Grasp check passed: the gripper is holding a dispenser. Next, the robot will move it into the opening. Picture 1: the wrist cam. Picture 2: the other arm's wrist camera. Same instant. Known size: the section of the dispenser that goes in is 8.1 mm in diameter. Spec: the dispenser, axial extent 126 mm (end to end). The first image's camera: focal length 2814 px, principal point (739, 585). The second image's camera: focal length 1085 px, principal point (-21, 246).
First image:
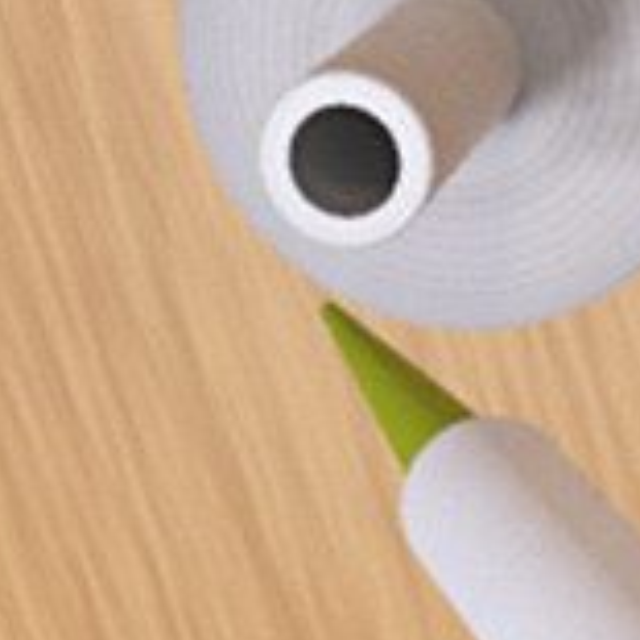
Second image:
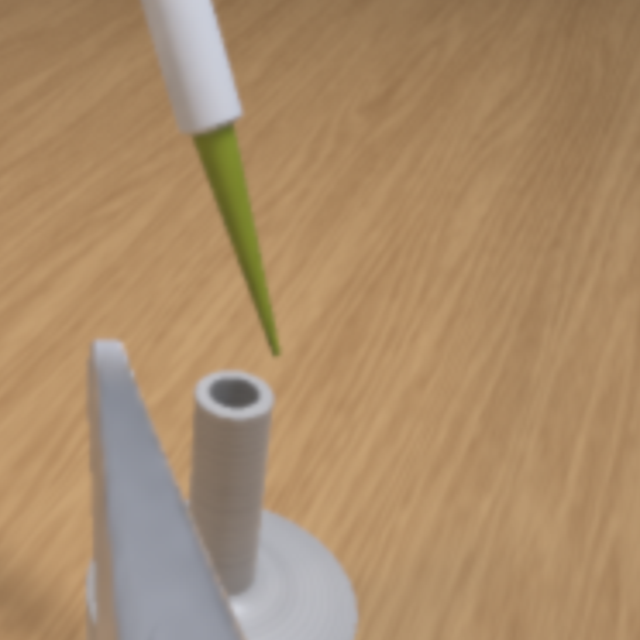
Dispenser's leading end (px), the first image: (329, 310)
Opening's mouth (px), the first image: (344, 161)
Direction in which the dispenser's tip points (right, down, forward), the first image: [-0.35, -0.35, 0.87]
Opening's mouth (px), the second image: (234, 392)
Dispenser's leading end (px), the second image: (277, 355)
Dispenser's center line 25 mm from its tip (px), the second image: (242, 234)
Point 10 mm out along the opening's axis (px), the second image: (237, 349)
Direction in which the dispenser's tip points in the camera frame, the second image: [0.30, 0.94, 0.14]
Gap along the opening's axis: 3.3 mm
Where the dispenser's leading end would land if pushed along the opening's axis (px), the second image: (275, 368)
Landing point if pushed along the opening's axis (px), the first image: (338, 301)
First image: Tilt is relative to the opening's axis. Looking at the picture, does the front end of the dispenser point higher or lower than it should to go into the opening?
higher
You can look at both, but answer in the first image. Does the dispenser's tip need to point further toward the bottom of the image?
Yes
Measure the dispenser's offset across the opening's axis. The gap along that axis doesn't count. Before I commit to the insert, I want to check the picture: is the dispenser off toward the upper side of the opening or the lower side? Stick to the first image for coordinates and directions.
It's off toward the lower side in the picture.
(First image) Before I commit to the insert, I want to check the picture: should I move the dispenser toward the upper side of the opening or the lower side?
Move it toward the upper side in the picture.
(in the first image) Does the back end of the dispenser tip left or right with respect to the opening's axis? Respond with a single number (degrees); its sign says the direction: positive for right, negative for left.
+25
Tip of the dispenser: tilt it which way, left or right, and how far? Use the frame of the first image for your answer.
25° to the right
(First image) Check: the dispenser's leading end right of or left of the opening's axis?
Left
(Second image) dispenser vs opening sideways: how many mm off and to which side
7.3 mm, right
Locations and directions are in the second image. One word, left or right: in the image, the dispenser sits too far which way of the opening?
right
